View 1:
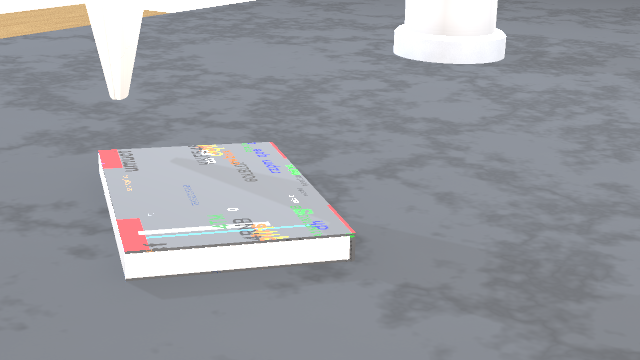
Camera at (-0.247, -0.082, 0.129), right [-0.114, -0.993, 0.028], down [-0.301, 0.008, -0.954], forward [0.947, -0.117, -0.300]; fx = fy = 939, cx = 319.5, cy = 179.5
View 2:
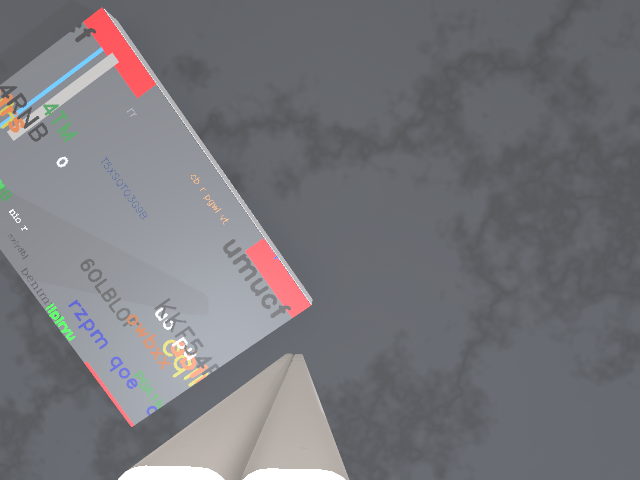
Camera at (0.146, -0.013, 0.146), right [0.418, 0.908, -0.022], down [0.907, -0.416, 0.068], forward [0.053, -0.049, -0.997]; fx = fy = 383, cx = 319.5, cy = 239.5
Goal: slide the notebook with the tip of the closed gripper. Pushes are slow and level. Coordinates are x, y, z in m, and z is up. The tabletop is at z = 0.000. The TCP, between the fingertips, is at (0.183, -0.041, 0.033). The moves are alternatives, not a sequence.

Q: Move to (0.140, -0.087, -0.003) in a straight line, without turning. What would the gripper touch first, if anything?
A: The notebook

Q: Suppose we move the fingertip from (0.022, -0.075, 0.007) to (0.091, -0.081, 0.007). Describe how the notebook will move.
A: It slides along with almost no turn.

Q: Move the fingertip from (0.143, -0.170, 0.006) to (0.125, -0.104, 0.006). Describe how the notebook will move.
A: It slides along with almost no turn.

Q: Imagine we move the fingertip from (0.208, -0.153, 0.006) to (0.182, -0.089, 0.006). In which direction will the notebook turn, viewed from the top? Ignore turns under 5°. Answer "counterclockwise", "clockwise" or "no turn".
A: counterclockwise

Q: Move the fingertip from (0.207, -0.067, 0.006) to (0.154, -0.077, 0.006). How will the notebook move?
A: It slides along with almost no turn.

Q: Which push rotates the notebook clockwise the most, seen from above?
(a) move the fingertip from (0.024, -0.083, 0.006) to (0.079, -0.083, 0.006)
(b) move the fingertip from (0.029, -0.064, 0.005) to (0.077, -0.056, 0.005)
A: (b)
